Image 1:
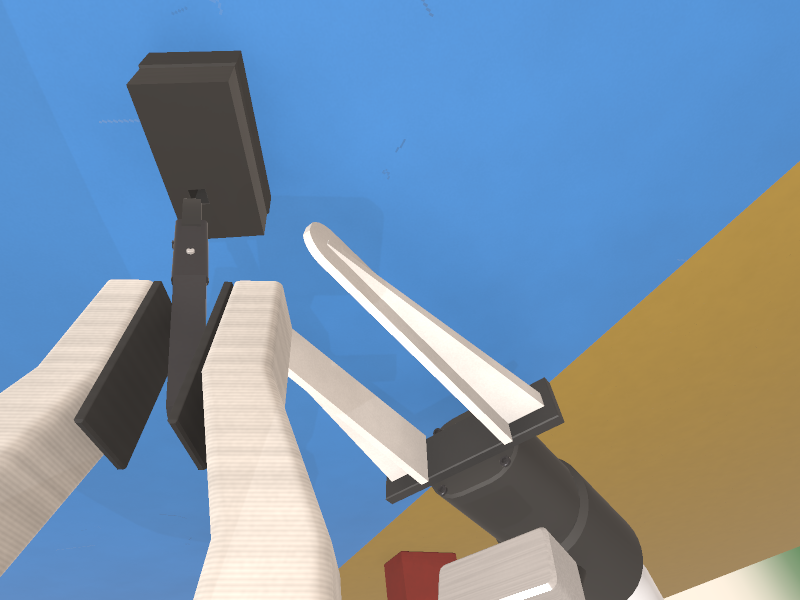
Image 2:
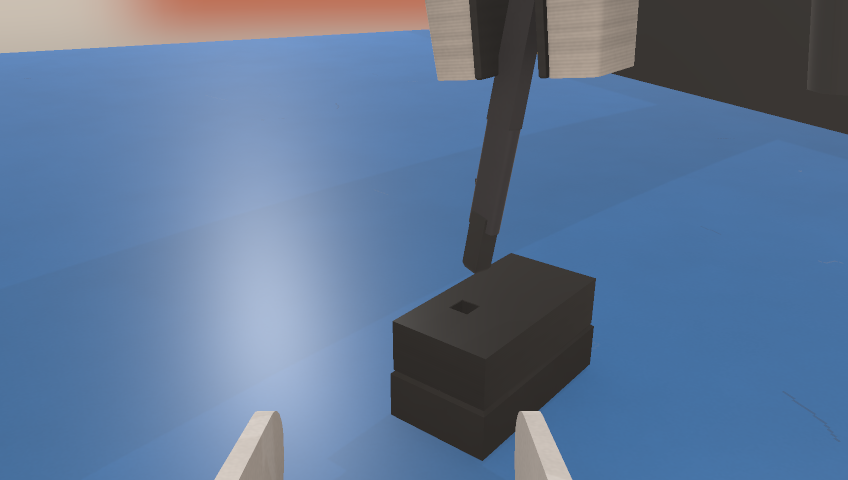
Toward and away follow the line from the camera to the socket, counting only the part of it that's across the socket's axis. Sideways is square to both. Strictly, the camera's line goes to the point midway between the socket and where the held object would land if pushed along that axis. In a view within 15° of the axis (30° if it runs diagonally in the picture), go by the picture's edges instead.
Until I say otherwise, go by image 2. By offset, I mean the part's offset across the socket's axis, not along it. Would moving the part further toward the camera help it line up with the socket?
Yes
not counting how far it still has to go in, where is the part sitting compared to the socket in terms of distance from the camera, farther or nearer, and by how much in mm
farther, 2 mm
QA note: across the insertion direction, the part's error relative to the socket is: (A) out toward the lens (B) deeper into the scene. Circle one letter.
B
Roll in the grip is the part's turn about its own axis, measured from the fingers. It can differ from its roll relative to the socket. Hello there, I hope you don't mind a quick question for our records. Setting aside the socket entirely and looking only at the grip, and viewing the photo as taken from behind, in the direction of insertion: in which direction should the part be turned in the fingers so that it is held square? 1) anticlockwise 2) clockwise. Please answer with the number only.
1
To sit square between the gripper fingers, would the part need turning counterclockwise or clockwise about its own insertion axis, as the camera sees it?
Counterclockwise
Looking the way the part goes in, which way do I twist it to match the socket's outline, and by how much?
Counterclockwise, 13°
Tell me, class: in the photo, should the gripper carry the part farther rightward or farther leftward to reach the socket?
It should carry it farther leftward.
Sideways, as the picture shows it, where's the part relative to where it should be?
Too far right
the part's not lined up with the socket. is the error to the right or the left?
to the right
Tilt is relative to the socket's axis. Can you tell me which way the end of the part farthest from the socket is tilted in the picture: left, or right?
Right
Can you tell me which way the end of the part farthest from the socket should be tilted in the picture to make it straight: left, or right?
Left
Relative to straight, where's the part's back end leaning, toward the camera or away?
It's leaning toward the camera.
